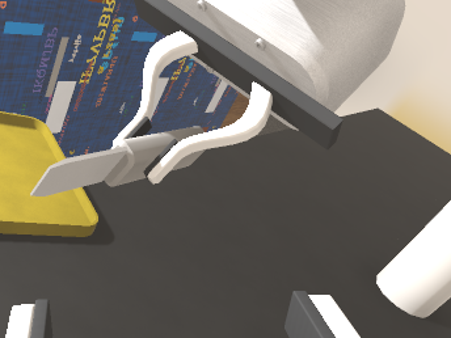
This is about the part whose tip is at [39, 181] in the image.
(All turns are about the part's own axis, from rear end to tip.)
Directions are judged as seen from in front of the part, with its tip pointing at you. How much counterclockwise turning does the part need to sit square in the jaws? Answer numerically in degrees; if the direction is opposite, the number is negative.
+19
